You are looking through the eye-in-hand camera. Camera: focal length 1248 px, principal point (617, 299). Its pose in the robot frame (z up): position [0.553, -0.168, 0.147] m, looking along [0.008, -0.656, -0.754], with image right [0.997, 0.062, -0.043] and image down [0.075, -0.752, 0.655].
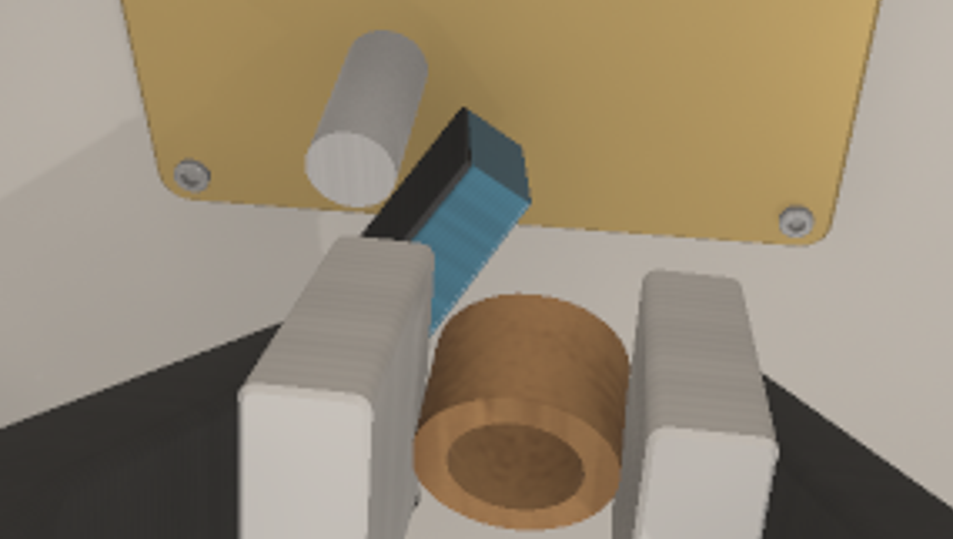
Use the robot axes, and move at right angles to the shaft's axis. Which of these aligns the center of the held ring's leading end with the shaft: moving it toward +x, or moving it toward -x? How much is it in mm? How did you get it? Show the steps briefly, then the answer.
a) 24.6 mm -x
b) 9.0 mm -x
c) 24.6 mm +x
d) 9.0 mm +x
Move to the right ≈ -23.7 mm, along [0.98, -0.22, 0.00]
Move away from the viewer ≈ 6.4 mm, along [-0.22, -0.98, 0.00]
x: -23.7 × 0.98 + 6.4 × -0.22 = -24.6 mm
Final answer: a
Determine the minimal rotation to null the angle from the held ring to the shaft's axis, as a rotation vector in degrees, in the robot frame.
[-3, 2, 0]
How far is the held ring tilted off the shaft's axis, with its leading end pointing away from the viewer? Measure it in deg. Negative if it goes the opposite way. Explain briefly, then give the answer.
If it were straight, the held ring would be seen about 44° from end-on
It's seen about 48° from end-on
Its back end leans 48 - 44 = 4° away from the viewer, so its leading end points toward the viewer
Final answer: -4
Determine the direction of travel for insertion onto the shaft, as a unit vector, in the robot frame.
[0.00, 0.00, -1.00]
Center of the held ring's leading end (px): (533, 361)
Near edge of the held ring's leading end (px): (556, 295)
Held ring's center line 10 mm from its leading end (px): (520, 440)
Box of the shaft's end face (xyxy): [305, 132, 395, 207]
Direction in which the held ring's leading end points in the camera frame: [0.07, -0.70, 0.71]
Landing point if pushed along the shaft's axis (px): (558, 178)
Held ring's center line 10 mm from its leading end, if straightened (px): (523, 436)
